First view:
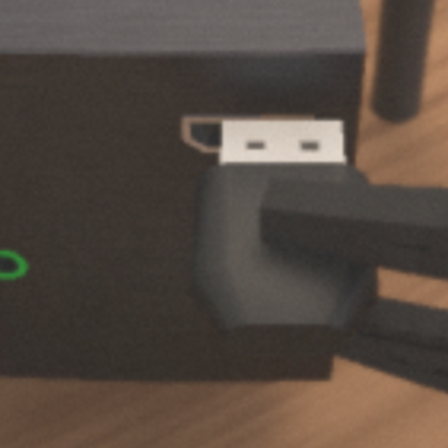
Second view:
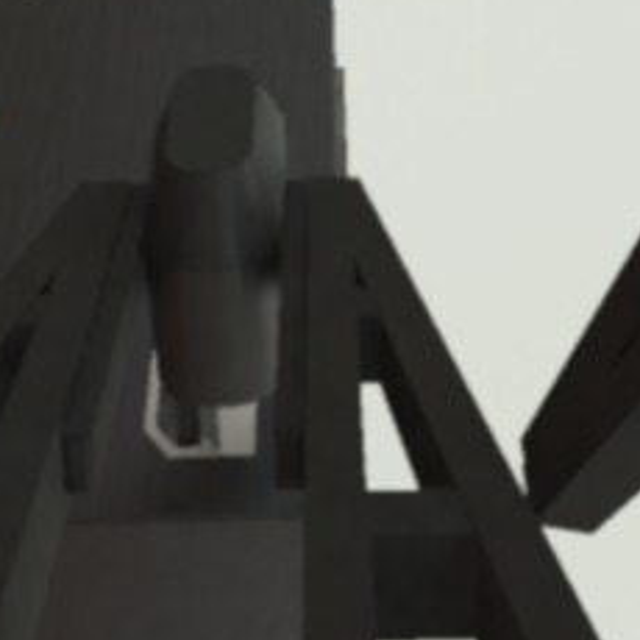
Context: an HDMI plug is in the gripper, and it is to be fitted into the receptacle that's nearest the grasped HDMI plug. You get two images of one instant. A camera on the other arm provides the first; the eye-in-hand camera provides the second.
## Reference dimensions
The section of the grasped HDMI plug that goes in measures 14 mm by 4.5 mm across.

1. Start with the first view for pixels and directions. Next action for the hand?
Shift the HDMI plug 4.0 mm left and 4.2 mm farther from the camera. Then guide it straight in.
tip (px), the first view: (281, 132)
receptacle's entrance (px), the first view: (248, 134)
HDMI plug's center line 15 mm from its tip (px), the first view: (283, 230)
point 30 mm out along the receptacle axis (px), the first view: (252, 338)
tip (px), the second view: (231, 385)
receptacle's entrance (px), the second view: (187, 377)
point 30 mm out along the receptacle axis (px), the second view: (160, 121)
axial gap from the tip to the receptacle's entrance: 3.6 mm
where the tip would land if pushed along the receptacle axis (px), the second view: (233, 413)
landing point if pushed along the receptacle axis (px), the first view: (280, 110)

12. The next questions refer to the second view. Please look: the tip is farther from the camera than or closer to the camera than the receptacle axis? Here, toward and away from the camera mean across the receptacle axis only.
closer

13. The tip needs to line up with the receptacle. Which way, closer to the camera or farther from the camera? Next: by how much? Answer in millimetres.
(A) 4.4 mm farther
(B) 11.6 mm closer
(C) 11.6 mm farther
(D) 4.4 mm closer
A
